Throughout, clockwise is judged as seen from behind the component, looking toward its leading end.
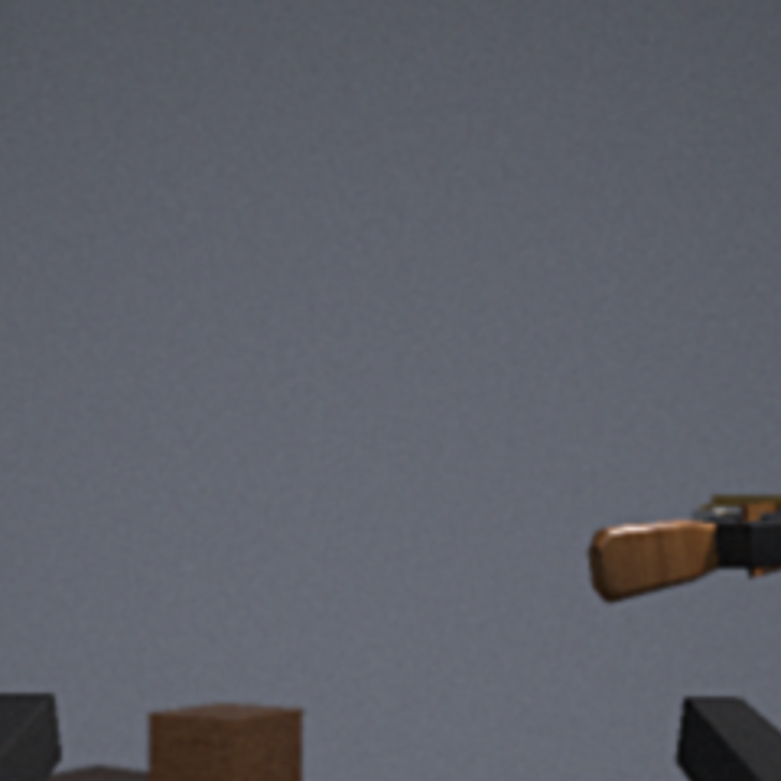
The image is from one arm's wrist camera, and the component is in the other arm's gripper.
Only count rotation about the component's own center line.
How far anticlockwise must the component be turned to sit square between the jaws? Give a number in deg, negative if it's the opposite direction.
+5
